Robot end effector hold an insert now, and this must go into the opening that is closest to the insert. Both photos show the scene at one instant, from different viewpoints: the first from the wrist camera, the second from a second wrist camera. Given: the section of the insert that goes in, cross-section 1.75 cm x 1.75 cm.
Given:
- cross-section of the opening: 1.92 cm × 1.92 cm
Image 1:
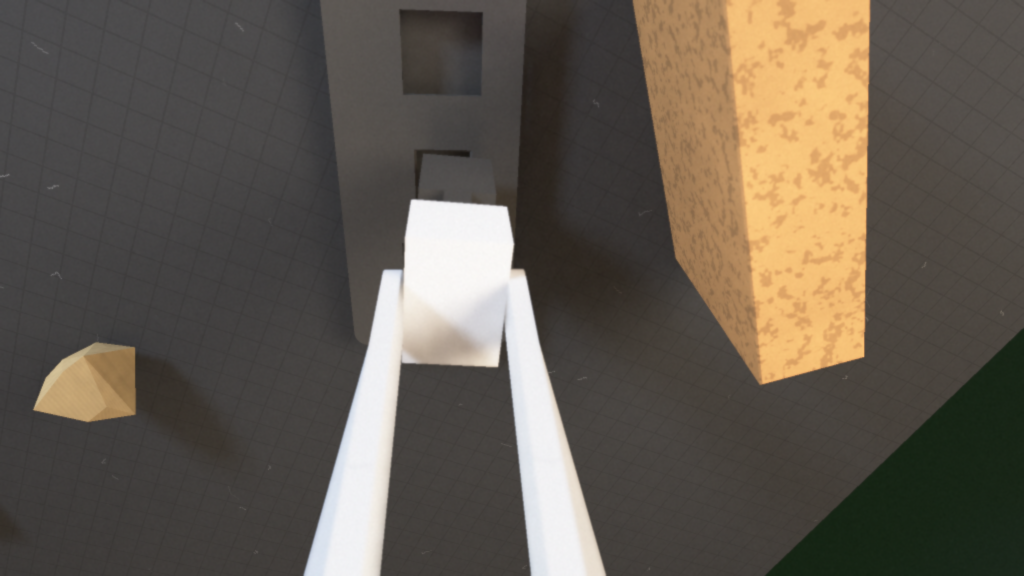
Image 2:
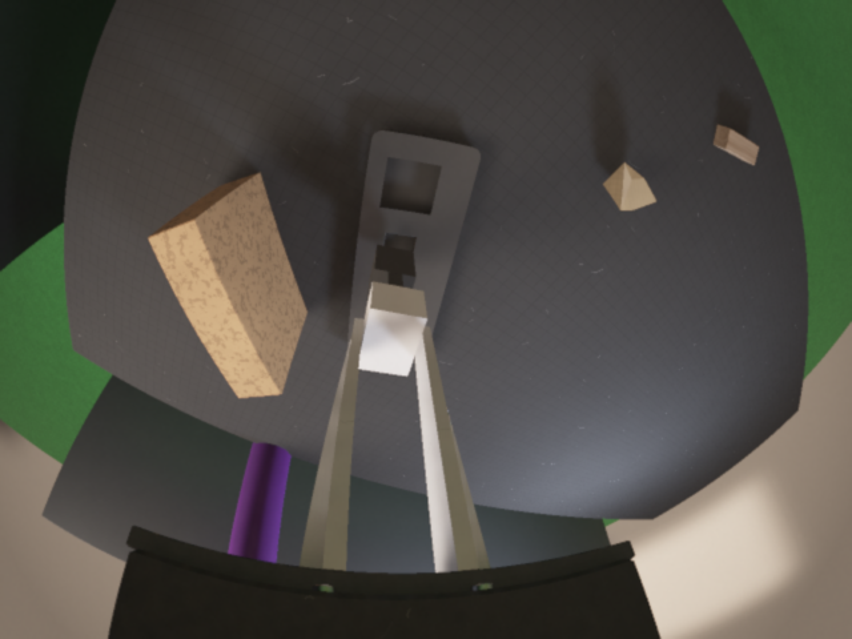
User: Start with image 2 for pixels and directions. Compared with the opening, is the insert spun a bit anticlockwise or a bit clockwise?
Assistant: clockwise

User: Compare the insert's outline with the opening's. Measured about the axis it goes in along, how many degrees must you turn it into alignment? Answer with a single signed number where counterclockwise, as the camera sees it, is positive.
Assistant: +4 degrees

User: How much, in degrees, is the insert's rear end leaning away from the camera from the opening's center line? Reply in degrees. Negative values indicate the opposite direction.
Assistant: 0

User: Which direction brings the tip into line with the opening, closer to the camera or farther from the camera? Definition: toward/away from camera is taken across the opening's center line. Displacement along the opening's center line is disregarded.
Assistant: closer

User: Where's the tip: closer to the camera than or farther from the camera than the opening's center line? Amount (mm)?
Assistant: farther, 2.1 mm

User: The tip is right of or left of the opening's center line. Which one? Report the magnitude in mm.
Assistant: left, 4.5 mm

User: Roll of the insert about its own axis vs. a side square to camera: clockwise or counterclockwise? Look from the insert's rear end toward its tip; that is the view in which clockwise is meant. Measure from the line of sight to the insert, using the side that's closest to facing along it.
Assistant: clockwise

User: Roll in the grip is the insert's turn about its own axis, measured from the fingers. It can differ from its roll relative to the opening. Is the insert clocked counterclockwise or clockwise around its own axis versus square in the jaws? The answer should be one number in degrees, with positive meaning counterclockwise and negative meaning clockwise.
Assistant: -4

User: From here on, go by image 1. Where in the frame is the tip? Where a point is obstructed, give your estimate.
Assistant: (455, 179)

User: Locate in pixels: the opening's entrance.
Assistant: (443, 177)

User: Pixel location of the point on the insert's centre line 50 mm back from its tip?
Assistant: (454, 241)

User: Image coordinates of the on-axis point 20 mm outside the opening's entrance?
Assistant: (442, 198)

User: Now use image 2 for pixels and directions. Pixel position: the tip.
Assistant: (391, 257)

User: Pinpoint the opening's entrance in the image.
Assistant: (398, 248)

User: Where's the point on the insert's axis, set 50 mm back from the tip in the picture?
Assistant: (390, 300)

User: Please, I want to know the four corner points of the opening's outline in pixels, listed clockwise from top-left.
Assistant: (386, 233), (415, 237), (410, 263), (381, 259)

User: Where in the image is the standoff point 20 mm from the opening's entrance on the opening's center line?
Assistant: (398, 262)

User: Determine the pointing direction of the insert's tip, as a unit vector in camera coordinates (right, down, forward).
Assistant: [-0.07, -0.63, 0.77]

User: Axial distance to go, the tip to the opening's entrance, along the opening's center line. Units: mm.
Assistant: 8.7 mm

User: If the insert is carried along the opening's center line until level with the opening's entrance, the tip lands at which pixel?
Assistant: (391, 251)

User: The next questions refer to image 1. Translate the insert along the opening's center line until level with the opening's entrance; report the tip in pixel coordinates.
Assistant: (454, 170)

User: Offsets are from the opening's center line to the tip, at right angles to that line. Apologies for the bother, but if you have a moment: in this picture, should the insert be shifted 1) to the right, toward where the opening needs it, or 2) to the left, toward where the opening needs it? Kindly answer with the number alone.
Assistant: 2

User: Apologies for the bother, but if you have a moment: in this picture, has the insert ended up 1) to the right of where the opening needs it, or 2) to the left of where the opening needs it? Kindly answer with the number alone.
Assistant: 1
